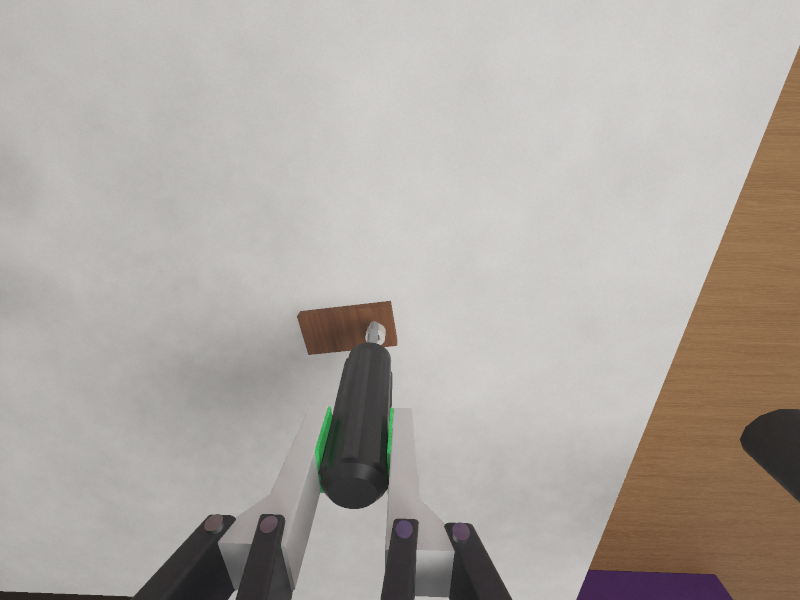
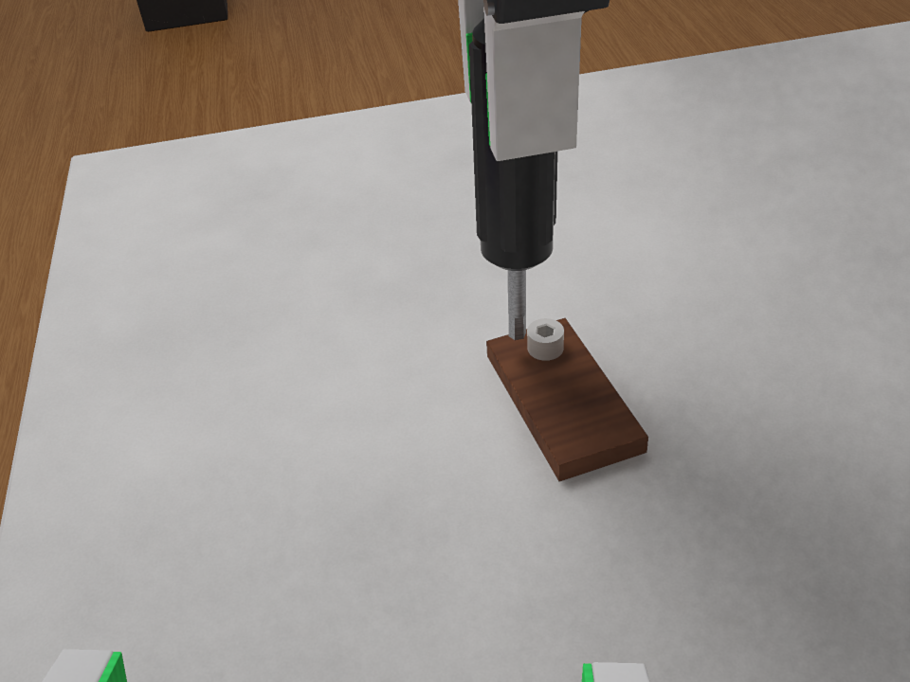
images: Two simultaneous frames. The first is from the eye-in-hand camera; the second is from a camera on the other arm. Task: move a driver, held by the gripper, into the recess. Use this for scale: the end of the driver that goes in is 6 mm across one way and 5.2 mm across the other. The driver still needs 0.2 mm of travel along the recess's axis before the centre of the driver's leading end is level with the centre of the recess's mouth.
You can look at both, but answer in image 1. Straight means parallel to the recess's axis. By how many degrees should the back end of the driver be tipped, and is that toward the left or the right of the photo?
2°, toward the left.
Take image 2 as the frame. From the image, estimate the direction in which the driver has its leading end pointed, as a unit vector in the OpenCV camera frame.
[0.05, 0.76, 0.65]
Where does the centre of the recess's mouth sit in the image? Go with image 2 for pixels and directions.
(545, 330)
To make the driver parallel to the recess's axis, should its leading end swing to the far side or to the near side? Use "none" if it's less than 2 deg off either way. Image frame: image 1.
none
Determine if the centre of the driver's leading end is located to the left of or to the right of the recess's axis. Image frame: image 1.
left
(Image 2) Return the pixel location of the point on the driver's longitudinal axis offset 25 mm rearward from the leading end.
(516, 276)
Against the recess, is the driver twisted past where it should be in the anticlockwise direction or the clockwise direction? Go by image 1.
clockwise
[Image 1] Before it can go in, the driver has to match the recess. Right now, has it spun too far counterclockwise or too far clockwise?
clockwise
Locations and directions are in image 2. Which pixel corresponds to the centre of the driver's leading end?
(517, 335)
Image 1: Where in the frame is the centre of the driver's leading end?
(374, 324)
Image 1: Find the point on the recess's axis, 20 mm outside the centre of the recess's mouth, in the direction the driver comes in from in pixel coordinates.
(371, 356)
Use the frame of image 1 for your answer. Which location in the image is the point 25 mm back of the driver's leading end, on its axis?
(371, 347)
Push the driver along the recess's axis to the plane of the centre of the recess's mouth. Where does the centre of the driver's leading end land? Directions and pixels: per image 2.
(517, 336)
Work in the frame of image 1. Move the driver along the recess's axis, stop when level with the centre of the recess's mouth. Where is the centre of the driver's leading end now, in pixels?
(374, 324)
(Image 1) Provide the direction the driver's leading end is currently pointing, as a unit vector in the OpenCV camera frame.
[0.00, -0.44, 0.90]
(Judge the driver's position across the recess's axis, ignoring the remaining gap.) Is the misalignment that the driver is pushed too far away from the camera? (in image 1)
No
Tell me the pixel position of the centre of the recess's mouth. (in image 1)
(375, 338)
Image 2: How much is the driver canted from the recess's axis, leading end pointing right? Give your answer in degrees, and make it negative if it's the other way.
-1
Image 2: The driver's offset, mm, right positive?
-10 mm
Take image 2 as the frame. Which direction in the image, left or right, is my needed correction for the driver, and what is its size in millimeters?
Right, 10 mm
